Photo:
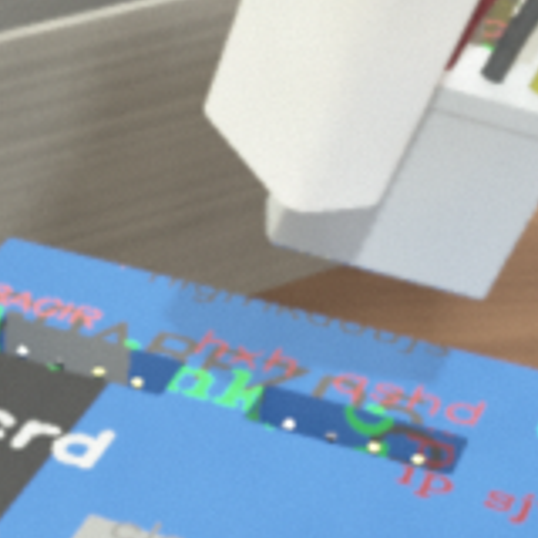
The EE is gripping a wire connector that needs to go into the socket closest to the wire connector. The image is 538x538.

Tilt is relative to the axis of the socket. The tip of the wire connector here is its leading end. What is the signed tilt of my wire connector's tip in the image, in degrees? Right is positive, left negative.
-15°

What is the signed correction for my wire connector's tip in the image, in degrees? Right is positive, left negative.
15°

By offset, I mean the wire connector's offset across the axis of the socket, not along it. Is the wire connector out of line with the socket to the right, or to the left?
left

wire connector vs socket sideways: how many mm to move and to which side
1.2 mm, right

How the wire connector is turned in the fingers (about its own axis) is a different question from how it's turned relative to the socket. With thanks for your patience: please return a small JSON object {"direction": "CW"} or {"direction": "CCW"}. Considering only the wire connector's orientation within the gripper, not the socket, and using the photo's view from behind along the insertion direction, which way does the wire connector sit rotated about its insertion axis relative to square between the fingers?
{"direction": "CW"}

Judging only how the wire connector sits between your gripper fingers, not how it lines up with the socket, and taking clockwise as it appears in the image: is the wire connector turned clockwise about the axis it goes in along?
Yes

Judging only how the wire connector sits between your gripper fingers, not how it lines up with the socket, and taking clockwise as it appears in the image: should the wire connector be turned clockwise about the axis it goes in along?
No

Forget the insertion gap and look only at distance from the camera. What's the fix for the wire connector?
Move it away from the camera.

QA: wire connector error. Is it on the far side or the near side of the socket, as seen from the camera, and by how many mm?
Near side, 1.5 mm

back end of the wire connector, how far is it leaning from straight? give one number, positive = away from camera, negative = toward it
-4°

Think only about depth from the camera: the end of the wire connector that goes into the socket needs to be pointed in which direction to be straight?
Toward the camera

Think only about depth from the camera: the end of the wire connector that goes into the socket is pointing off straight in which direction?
Away from the camera

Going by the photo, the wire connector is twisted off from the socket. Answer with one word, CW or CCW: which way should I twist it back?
CW

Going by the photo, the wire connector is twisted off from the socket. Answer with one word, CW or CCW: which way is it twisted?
CCW

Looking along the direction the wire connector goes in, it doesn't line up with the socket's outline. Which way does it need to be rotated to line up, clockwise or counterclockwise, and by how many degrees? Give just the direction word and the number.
clockwise 22
